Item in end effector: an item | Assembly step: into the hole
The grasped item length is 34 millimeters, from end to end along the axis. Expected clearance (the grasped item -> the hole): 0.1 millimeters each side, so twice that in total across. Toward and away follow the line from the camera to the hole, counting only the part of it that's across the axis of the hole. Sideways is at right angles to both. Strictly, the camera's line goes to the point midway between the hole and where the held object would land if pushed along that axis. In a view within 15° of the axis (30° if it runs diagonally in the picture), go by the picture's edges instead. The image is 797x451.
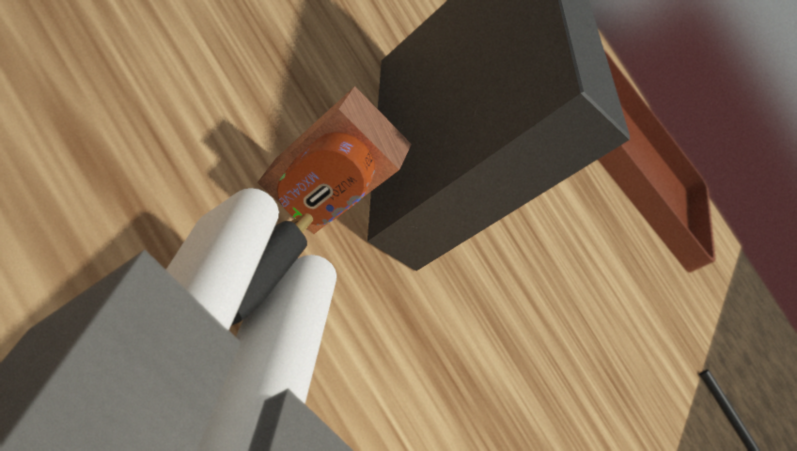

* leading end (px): [300, 221]
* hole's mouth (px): [318, 196]
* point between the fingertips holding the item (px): [268, 251]
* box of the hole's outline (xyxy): [305, 185, 330, 206]
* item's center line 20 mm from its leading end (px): [257, 271]
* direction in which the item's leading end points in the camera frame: [0.36, -0.56, 0.75]
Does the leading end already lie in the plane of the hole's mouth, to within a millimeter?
no
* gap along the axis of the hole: 9.6 mm
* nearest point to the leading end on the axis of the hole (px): [304, 218]
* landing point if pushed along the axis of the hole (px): [314, 199]
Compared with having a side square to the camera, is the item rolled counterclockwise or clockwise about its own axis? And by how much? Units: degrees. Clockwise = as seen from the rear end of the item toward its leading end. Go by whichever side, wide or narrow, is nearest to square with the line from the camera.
clockwise, 17°
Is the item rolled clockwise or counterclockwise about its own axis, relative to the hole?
clockwise
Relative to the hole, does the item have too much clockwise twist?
Yes.
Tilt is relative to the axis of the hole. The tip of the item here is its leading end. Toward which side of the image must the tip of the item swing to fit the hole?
Left
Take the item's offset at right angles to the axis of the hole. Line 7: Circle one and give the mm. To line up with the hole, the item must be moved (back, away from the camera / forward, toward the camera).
Forward, toward the camera, 1.5 mm
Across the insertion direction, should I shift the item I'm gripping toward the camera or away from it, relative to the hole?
I should shift it toward the camera.
